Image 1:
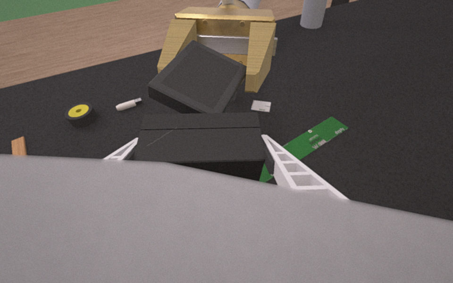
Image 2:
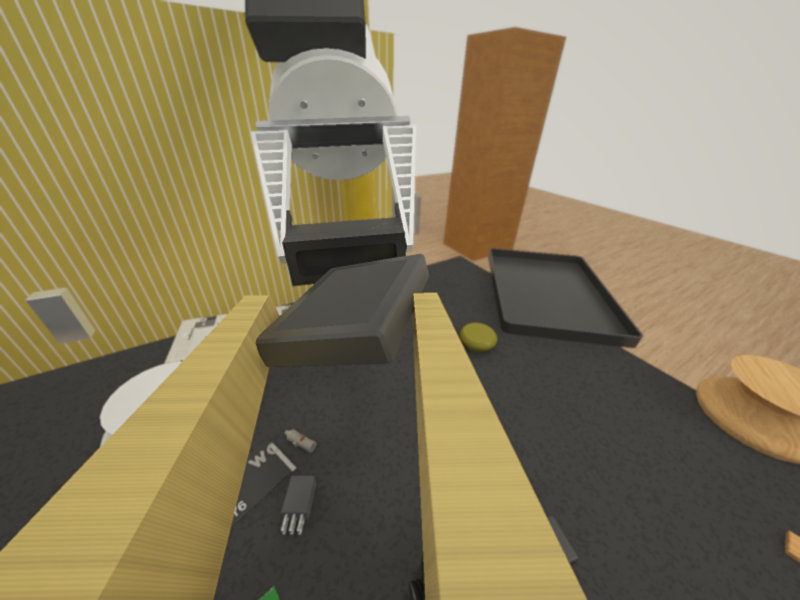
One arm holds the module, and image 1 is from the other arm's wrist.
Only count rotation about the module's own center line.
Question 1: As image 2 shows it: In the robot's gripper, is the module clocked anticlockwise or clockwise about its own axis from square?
anticlockwise
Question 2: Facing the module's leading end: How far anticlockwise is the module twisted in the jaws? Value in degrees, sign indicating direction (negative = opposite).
-15.7
